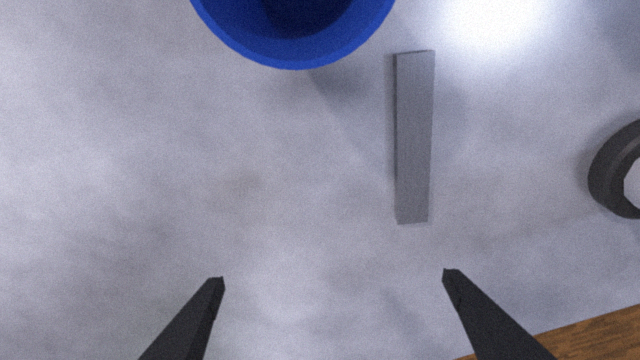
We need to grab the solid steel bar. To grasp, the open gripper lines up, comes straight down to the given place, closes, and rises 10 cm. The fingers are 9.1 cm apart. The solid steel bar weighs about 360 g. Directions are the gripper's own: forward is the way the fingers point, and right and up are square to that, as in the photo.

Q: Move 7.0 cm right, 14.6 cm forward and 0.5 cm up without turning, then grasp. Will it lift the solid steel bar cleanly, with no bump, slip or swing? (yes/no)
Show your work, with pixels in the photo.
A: Open fingertips: (354, 144) and (466, 140)
Their height above the table: 0.4 cm
Way in: clear.
The fingers overlap it by 0.9 cm from their tips.
Width at the pads: 2.6 cm
Once gripped, the pads press on it about 5° from head-on.
Weight: about 360 g
Center of mass: (412, 145), 0.2 cm horizontally from the middle of where it's gripped
The pads can hold that.
Answer: yes
